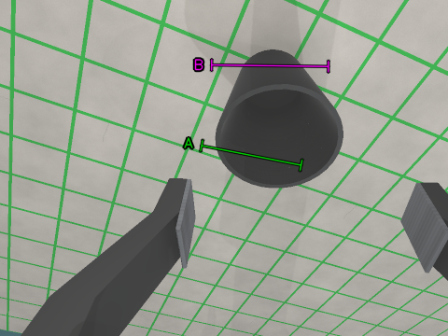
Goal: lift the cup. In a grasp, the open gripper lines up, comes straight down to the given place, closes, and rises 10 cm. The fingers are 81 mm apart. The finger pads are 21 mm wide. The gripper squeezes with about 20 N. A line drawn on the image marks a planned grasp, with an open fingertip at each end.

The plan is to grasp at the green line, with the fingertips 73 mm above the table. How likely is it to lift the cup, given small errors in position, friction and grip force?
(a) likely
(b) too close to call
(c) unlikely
c
